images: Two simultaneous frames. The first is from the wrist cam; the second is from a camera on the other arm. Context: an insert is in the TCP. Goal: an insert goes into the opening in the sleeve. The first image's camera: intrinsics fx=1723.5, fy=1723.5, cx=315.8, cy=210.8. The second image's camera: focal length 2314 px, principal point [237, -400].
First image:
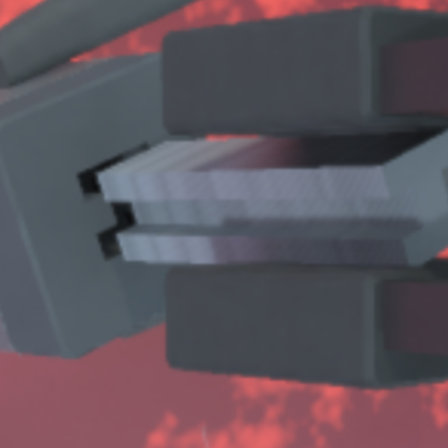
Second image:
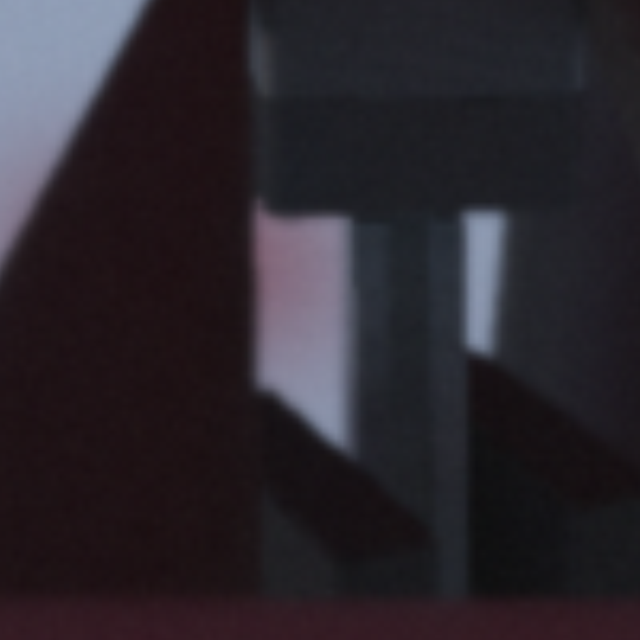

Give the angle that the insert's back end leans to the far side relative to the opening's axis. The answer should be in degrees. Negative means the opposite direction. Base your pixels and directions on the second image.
0

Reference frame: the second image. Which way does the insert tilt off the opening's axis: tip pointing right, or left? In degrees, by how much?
0 degrees

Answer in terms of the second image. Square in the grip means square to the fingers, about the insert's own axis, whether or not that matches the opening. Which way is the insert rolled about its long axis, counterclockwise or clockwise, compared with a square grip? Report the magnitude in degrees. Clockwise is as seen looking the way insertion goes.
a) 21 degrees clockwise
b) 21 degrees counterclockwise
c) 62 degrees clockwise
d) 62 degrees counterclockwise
b
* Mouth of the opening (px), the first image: [126, 201]
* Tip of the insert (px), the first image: [146, 200]
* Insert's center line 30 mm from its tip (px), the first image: [391, 198]
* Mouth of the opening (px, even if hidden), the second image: [402, 164]
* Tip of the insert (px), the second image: [402, 203]
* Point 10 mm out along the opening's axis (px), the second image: [402, 300]
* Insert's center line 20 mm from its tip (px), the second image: [403, 473]
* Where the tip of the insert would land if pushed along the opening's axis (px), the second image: [402, 164]
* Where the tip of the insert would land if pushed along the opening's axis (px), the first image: [126, 201]
